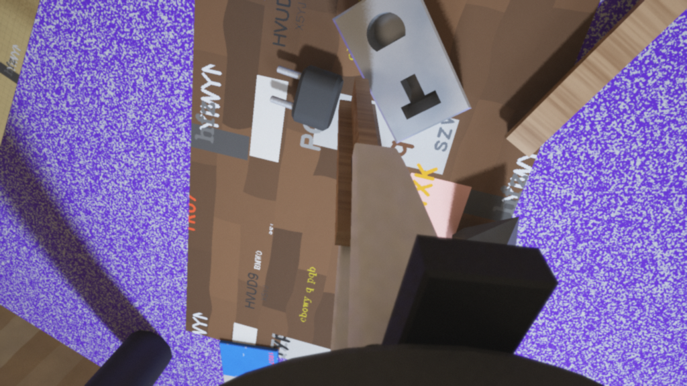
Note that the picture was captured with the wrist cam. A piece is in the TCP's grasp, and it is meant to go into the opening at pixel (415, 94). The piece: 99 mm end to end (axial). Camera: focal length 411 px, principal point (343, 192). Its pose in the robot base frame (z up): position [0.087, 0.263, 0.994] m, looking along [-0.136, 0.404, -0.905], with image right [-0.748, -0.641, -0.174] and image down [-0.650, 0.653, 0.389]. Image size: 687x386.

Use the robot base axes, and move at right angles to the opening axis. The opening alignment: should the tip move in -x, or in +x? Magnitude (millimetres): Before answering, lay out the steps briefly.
Move right ≈ 27.1 mm, along [-0.76, -0.65, 0.00]
Move down in the image ≈ 1.3 mm, along [-0.65, 0.76, 0.00]
x: 27.1 × -0.76 + 1.3 × -0.65 = -21.4 mm
=> -x, 21.4 mm
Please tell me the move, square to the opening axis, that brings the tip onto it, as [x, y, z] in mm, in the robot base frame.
[-21.4, -16.7, 0.0]
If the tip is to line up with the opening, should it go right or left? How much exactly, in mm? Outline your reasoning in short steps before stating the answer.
Tip at (358, 95), opening at (415, 94)
Gap along the axis ≈ 14.9 mm
Pushed straight in, it lands at (362, 90)
Its miss has a component of 53.1 px left
Scale that way ≈ 1.96 px/mm
Offset = 53.1 / 1.96 = 27.1 mm
=> right, 27.1 mm
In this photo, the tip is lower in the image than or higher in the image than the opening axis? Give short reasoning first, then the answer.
Tip at (358, 95), opening at (415, 94)
Gap along the axis ≈ 14.9 mm
Pushed straight in, it lands at (362, 90)
Its miss has a component of 2.5 px up in the image
Scale that way ≈ 1.98 px/mm
Offset = 2.5 / 1.98 = 1.3 mm
=> higher
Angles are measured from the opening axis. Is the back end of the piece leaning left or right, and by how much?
Right, 10°
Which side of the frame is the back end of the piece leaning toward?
Right
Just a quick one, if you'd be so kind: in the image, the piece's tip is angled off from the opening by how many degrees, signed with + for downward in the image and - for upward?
-11°
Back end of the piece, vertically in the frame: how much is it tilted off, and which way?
11°, down
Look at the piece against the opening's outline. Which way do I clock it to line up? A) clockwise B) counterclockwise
B
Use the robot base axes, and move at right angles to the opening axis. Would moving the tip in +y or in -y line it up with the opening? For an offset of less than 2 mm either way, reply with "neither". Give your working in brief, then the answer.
Move right ≈ 27.1 mm, along [-0.76, -0.65, 0.00]
Move down in the image ≈ 1.3 mm, along [-0.65, 0.76, 0.00]
y: 27.1 × -0.65 + 1.3 × 0.76 = -16.6 mm
=> -y
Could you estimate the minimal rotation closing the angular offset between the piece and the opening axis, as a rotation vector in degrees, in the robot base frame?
[2, 15, 0]
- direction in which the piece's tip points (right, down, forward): [0.00, -0.57, 0.82]
